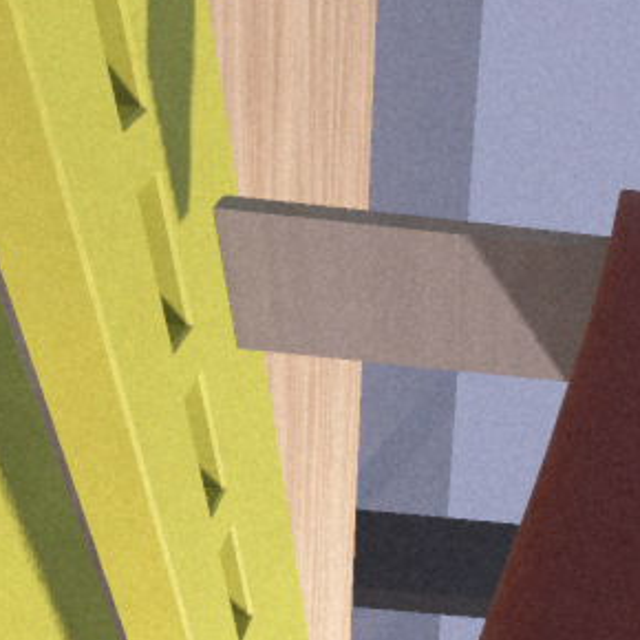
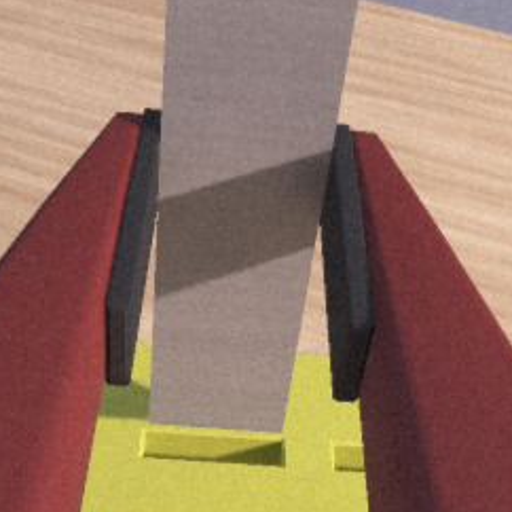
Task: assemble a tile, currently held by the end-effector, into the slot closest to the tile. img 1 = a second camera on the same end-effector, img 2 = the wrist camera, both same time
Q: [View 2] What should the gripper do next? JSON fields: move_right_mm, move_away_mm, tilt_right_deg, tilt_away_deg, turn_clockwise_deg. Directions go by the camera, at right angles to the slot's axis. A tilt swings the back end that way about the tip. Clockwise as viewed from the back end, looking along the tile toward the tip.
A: {"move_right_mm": 0.0, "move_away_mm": 0.5, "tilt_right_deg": 0, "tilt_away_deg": 0, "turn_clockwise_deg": 0}
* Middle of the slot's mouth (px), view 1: [167, 265]
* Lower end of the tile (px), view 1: [229, 274]
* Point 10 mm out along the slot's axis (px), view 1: [262, 275]
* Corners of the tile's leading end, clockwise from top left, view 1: [221, 194], [245, 333], [236, 348], [211, 207]
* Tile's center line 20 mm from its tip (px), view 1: [417, 294]
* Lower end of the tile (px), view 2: [215, 421]
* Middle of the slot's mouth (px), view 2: [212, 446]
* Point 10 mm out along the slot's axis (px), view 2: [217, 404]
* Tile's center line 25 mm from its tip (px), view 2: [229, 300]
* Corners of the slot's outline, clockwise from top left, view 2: [145, 429], [281, 439], [282, 464], [141, 454]
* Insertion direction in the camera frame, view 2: [-0.09, 0.84, 0.54]
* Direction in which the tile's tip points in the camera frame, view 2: [-0.09, 0.84, 0.54]
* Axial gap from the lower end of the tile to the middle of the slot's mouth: 7 mm
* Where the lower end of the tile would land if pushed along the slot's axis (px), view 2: [212, 449]
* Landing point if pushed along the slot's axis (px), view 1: [165, 268]

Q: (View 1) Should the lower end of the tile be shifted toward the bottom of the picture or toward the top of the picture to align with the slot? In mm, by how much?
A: 0 mm
